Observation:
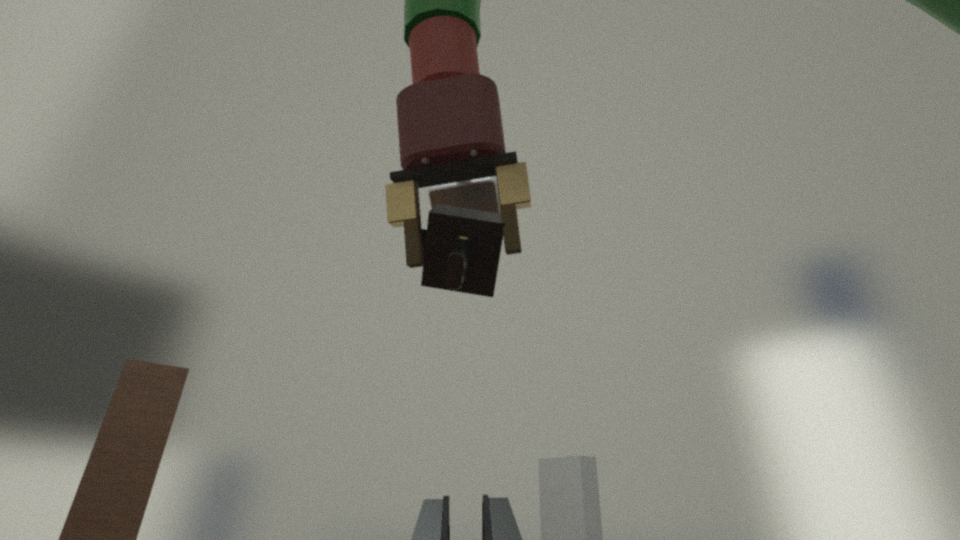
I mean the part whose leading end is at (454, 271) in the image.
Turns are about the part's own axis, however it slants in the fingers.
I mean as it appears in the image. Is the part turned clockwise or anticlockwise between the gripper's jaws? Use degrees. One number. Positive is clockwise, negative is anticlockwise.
17

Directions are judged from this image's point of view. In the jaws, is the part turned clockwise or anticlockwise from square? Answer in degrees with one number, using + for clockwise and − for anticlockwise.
17
